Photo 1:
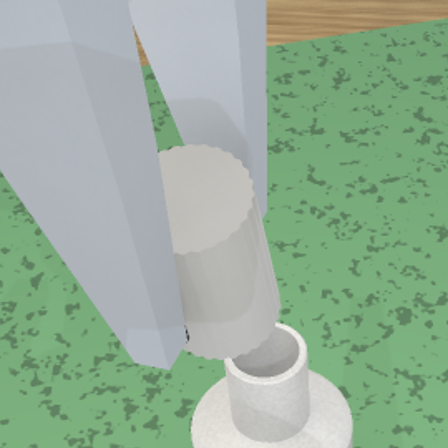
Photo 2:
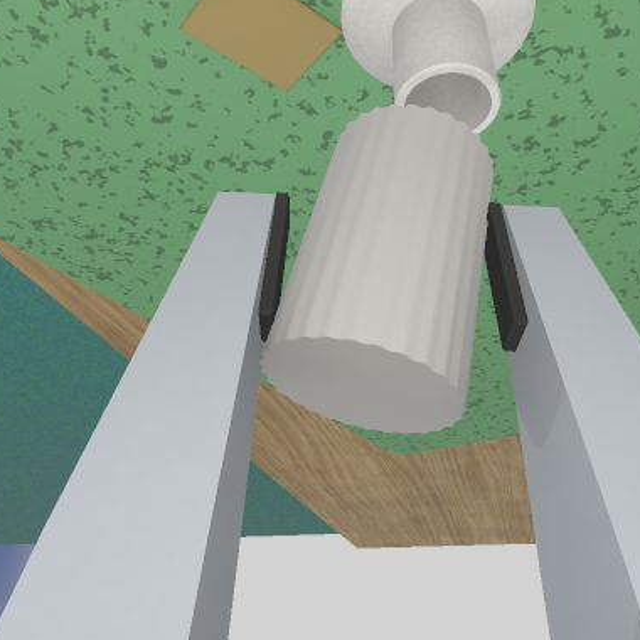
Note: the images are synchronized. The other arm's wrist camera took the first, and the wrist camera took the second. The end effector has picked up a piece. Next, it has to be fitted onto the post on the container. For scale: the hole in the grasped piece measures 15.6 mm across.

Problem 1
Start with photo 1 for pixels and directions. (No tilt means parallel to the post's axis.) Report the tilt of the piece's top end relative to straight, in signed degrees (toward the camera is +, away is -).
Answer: +11°
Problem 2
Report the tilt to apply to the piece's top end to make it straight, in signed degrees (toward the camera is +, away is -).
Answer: -11°
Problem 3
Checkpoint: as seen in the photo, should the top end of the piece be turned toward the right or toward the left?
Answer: right
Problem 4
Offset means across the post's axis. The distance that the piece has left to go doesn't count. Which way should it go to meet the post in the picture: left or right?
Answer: Right
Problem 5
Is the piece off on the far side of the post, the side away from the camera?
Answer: No
